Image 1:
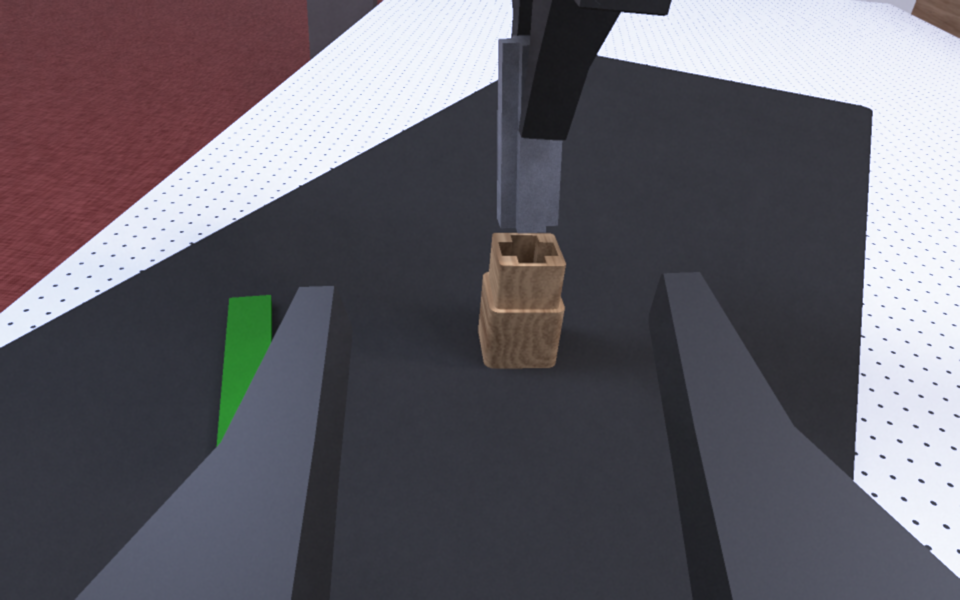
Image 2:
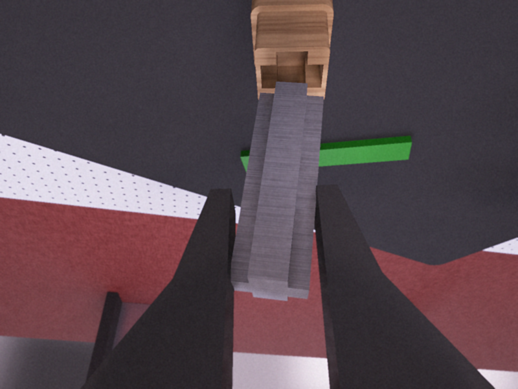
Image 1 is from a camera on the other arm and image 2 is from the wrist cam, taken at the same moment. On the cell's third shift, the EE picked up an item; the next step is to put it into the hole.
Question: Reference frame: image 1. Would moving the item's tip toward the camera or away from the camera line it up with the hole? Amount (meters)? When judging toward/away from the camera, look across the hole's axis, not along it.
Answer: Away, 0.0003 m
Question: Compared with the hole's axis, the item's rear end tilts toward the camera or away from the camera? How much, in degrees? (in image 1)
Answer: Away, 5°
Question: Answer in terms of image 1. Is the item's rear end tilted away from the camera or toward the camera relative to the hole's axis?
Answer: Away
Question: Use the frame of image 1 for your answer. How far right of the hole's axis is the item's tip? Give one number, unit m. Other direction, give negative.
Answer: -0.0015
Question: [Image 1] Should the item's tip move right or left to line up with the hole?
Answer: Right
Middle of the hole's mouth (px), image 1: [528, 248]
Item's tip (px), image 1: [527, 221]
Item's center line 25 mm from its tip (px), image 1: [529, 147]
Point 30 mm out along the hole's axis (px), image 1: [538, 166]
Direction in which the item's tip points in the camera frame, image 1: [0.01, 0.88, 0.48]
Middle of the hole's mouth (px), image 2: [291, 76]
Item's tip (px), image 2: [291, 104]
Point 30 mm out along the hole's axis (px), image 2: [291, 153]
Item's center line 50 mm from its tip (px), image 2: [272, 262]
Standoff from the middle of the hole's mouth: 0.0103 m
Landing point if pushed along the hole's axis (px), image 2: [291, 80]
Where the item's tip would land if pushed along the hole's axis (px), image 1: [523, 248]
